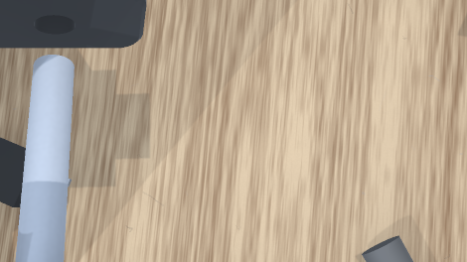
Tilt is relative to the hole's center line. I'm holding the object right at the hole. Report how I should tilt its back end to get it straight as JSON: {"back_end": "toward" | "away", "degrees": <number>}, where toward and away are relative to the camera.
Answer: {"back_end": "away", "degrees": 12}
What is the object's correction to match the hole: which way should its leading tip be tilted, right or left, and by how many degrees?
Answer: Left, 2 degrees
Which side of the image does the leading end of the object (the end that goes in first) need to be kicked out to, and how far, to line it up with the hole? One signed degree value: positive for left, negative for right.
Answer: 2°
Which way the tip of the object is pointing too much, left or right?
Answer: It points too much to the right.
